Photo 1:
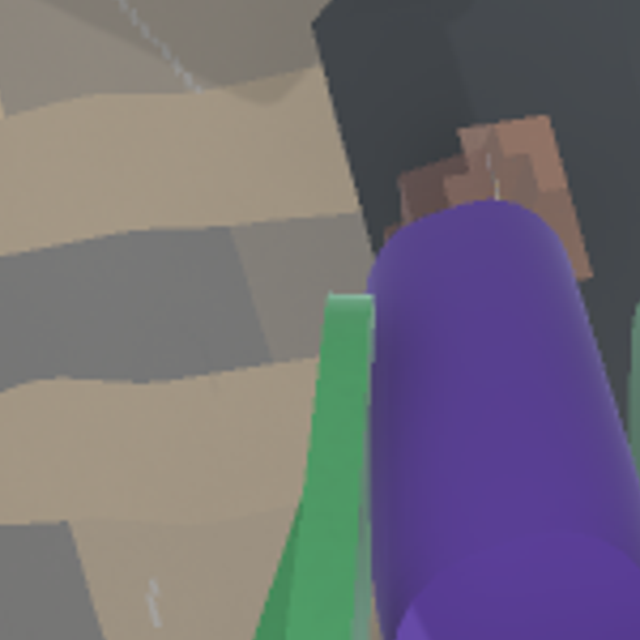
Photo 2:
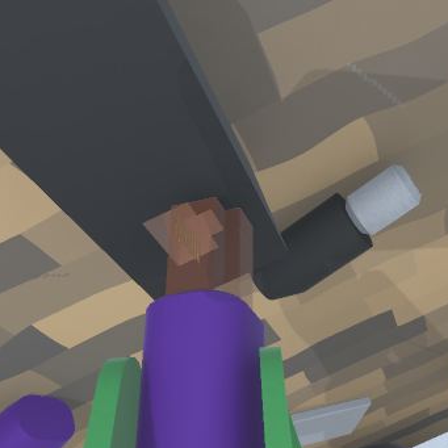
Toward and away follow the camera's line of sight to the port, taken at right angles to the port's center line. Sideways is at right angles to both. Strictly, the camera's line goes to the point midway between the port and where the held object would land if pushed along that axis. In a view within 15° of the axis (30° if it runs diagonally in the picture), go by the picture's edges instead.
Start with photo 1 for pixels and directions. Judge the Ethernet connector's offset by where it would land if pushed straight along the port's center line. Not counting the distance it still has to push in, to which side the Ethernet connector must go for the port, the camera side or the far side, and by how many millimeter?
To the camera side, 4 mm.
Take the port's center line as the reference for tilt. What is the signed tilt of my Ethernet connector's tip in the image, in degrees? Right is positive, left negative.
-14°
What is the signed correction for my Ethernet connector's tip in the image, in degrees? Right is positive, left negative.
14°
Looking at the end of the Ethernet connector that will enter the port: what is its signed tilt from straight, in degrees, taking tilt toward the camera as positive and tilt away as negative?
-13°
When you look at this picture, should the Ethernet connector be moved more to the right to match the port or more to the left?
right
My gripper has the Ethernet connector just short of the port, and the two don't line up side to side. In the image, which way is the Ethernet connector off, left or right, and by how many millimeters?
Left, 3 mm
